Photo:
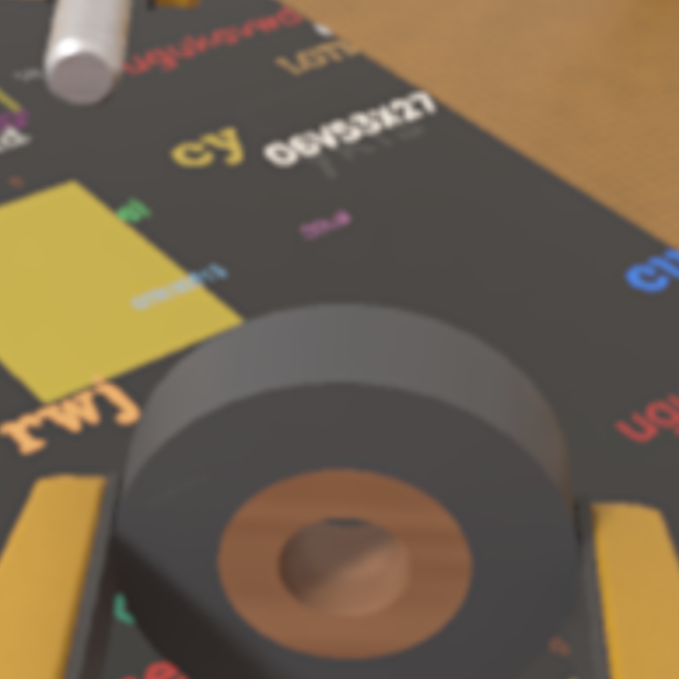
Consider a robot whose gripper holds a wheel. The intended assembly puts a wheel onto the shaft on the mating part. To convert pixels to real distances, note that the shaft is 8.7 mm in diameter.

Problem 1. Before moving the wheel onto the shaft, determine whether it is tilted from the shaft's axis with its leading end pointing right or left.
Right
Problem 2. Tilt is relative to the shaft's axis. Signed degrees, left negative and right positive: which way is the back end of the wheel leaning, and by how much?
-4.0°
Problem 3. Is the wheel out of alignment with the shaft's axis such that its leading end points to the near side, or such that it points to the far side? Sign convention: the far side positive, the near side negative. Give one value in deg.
0.5
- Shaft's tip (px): [82, 77]
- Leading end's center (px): [348, 479]
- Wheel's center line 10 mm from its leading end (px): [344, 562]
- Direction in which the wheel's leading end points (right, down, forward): [0.05, -0.55, 0.84]
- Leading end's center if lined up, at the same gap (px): [12, 478]
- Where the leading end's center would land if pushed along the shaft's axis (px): [325, 78]
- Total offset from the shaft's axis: 27.6 mm
